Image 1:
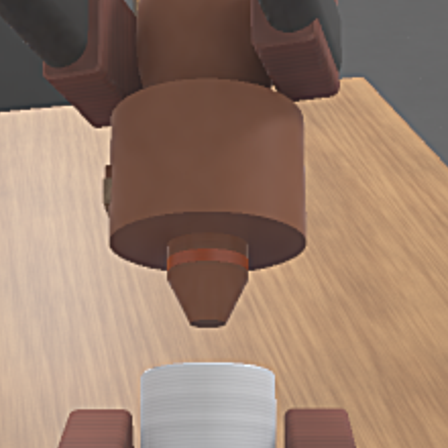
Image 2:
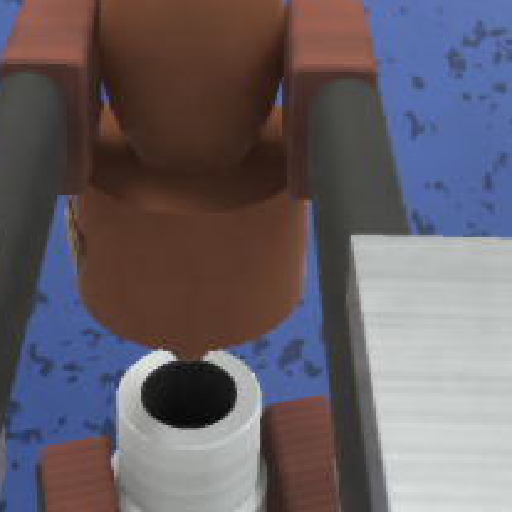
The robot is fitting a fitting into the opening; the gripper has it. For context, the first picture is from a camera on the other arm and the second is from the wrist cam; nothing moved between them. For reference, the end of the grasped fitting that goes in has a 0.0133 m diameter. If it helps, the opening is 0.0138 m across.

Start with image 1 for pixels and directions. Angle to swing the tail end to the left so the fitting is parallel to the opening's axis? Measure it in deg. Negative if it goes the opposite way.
0.0
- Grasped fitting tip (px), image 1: (207, 323)
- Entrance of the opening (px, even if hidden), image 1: (208, 374)
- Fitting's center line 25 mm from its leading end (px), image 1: (207, 178)
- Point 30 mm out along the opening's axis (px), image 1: (207, 198)
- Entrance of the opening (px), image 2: (189, 392)
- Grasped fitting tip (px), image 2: (189, 347)
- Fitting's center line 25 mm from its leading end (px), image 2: (191, 204)
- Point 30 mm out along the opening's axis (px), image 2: (190, 224)
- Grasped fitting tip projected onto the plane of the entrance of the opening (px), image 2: (189, 392)
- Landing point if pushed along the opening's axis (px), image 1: (208, 374)
